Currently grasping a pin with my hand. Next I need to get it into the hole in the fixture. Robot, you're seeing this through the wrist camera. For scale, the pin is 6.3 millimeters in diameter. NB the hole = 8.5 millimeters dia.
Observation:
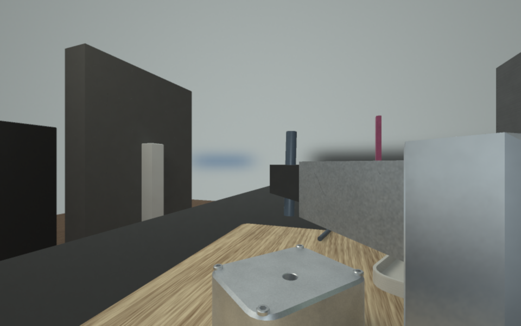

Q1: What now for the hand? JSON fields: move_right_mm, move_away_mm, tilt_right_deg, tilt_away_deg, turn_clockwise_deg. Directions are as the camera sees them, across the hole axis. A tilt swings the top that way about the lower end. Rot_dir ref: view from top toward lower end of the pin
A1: {"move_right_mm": 0.6, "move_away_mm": -2.8, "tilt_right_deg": -2, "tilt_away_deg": -3, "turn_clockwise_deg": 0}
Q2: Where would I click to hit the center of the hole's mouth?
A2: [290, 276]
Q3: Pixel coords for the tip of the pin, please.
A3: [289, 215]
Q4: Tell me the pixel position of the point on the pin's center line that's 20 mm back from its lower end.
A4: [290, 180]
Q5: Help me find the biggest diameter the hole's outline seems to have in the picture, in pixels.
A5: 15
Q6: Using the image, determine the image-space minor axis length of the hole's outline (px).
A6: 7
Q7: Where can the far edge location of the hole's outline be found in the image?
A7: [290, 273]
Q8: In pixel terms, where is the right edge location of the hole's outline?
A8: [297, 277]
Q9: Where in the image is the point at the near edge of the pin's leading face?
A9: [289, 216]
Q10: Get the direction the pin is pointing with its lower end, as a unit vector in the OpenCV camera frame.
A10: [-0.03, 1.00, -0.05]
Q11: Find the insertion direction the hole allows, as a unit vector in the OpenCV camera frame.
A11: [0.00, 1.00, 0.00]
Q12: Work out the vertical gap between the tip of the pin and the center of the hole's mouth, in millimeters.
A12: 34
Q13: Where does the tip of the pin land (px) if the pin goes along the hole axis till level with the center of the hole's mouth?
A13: [289, 274]
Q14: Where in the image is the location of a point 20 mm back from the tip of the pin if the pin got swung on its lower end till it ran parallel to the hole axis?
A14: [289, 180]
